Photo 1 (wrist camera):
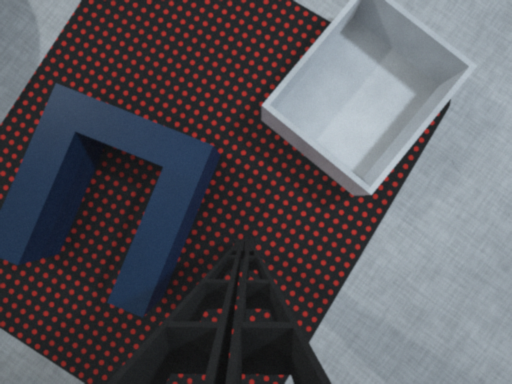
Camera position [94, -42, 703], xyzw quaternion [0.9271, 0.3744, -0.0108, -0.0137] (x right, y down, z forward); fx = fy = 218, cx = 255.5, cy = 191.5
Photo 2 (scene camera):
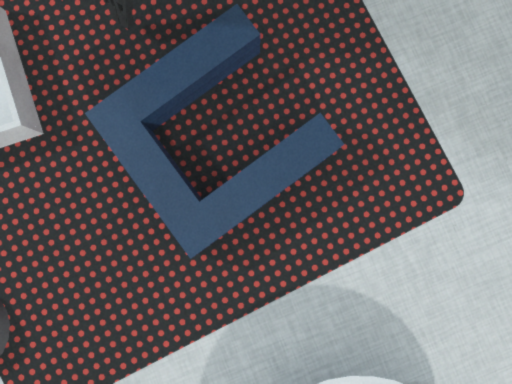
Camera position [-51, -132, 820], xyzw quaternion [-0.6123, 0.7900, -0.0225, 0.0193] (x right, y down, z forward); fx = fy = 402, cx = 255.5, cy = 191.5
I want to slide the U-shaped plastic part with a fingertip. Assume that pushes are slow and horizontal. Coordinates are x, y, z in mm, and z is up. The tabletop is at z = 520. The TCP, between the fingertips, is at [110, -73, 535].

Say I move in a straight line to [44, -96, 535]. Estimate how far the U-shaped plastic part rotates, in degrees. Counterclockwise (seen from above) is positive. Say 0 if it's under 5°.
0

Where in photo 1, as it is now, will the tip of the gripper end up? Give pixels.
[163, 204]
